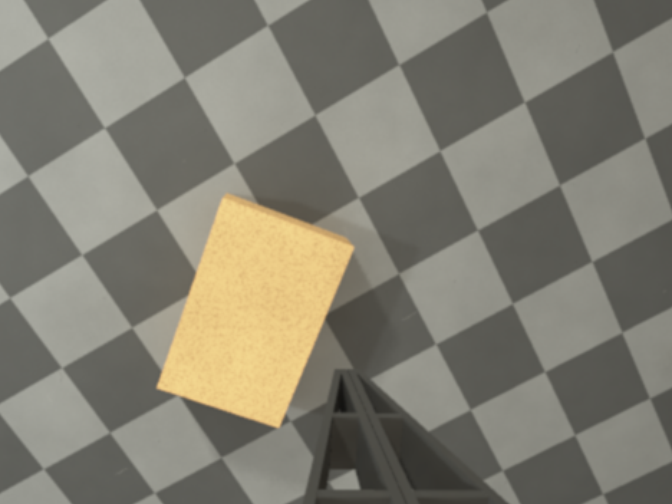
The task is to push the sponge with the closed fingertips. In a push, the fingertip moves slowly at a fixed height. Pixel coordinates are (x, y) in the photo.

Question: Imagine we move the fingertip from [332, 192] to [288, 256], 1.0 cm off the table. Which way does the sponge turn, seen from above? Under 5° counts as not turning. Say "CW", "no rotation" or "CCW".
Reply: no rotation
